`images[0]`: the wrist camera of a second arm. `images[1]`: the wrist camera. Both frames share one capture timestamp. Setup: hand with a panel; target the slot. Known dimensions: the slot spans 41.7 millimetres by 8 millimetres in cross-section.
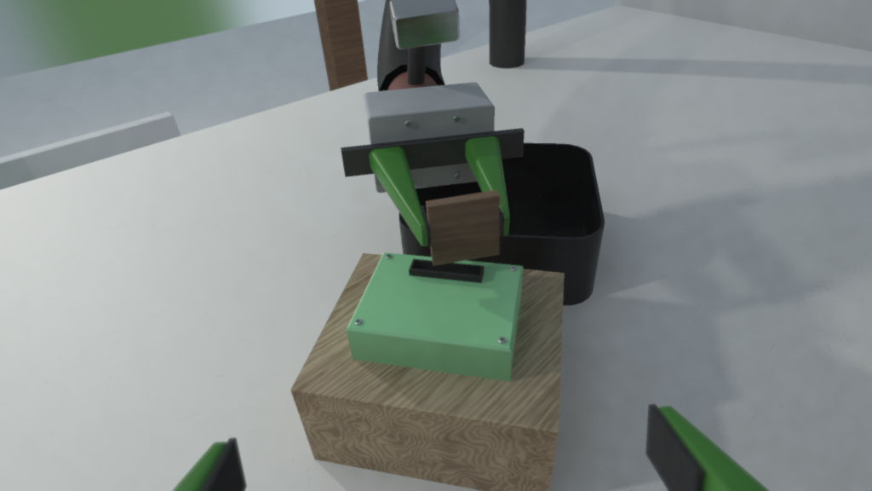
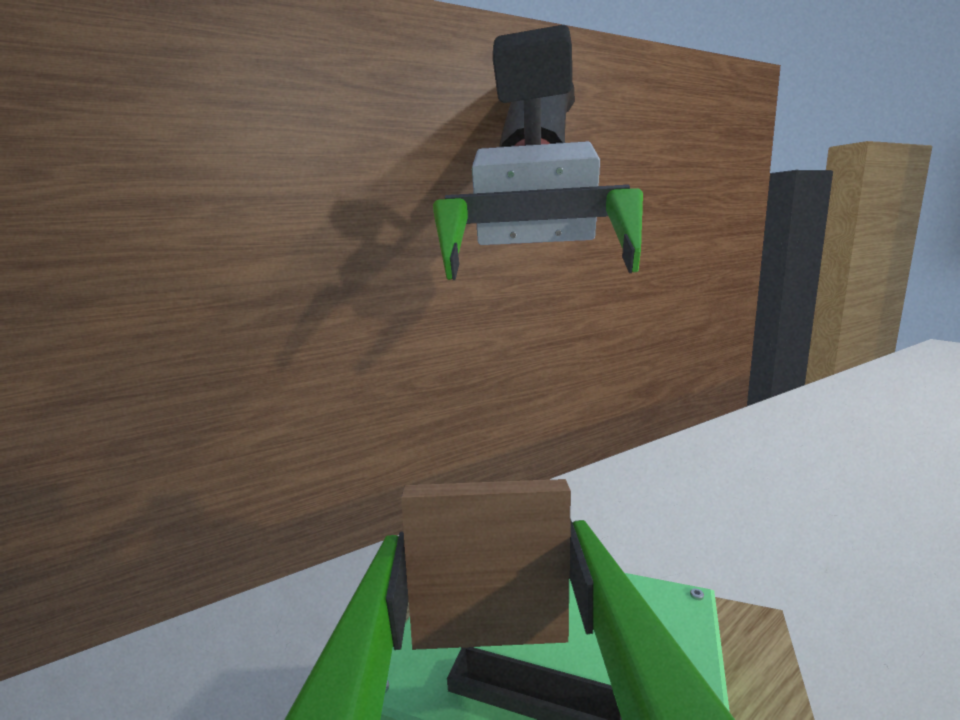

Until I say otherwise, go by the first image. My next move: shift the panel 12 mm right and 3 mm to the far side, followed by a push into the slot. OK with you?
No. That move goes the wrong way. Tilt the panel's back end 3 degrees to the far side, pivoting on its bottom. Roll it 22 degrees clockwise, as seen from its back end. Move the panel 12 mm left and 3 mm to the far side. Then guide it straight in.
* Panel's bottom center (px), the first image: (465, 257)
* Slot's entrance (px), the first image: (446, 267)
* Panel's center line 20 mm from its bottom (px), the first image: (464, 230)
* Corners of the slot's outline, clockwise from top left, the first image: (414, 260), (481, 266), (479, 275), (411, 268)
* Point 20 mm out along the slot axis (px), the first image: (445, 241)
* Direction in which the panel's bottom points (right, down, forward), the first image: [0.07, 0.77, 0.64]
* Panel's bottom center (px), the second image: (490, 637)
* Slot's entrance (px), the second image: (535, 682)
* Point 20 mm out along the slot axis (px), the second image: (533, 618)
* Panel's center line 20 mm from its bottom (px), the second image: (488, 569)
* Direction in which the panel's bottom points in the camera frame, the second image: [0.03, 0.97, 0.22]
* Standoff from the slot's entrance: 10 mm
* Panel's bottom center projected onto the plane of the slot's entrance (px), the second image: (491, 667)
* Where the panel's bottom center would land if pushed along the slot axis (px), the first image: (465, 270)
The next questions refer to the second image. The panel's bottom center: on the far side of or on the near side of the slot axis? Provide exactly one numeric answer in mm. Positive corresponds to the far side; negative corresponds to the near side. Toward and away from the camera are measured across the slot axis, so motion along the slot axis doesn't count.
4
